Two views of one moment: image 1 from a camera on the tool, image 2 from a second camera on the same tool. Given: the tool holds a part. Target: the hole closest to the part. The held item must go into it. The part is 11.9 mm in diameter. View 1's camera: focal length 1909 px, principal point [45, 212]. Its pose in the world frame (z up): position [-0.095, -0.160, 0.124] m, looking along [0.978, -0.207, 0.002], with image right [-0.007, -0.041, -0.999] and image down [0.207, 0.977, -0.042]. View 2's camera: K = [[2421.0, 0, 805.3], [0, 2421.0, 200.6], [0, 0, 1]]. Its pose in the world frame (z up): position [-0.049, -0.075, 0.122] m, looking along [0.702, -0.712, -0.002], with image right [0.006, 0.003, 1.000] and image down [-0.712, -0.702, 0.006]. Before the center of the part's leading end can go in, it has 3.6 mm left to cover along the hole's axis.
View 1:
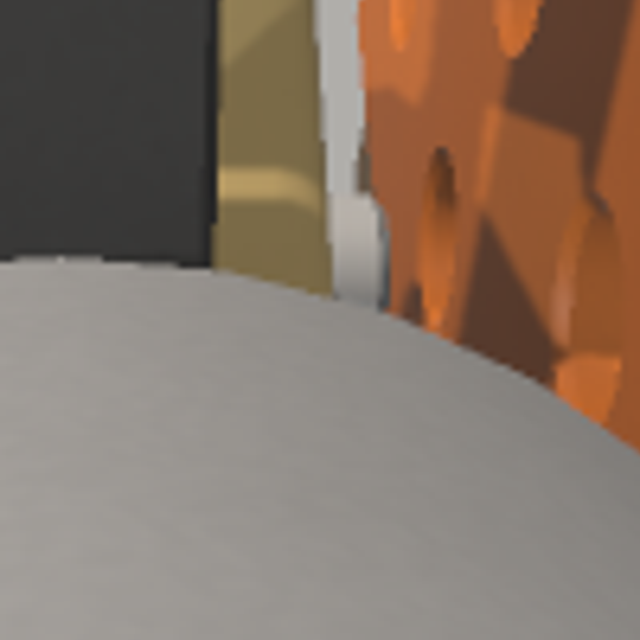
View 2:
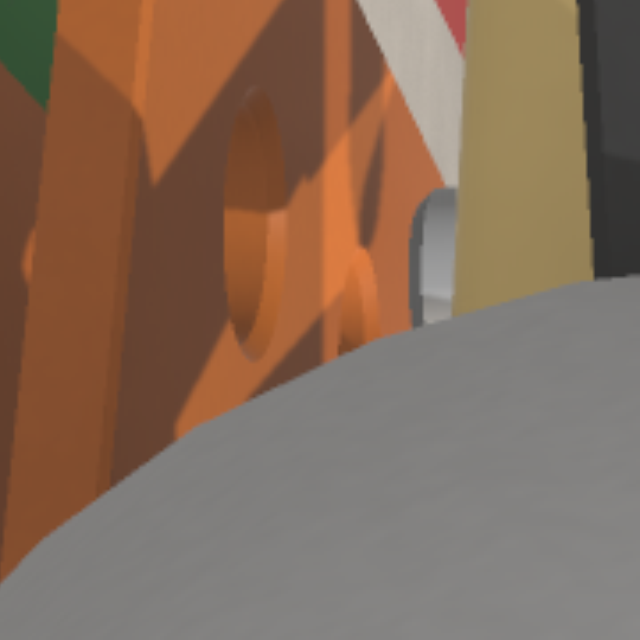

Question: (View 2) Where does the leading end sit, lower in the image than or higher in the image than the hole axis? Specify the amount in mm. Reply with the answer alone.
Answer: higher, 4.8 mm
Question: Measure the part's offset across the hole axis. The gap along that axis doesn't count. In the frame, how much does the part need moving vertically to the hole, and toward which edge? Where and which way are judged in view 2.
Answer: 4.8 mm, toward the bottom edge
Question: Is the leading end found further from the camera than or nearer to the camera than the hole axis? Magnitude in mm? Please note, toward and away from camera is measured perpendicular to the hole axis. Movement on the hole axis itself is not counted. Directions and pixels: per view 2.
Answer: further, 1.7 mm
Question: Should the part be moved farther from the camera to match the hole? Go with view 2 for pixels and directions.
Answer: No
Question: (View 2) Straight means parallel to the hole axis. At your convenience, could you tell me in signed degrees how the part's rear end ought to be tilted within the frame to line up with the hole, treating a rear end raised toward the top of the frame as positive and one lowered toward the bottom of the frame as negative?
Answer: -2°
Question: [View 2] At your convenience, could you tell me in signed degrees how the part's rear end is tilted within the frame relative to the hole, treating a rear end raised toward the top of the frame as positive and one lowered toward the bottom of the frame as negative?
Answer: +2°
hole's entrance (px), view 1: [437, 235]
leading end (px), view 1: [380, 268]
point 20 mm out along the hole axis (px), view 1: [178, 224]
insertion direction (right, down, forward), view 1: [1.00, 0.04, 0.00]
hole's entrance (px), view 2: [359, 358]
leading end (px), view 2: [422, 282]
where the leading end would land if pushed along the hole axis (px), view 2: [366, 282]
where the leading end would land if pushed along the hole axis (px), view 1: [425, 270]
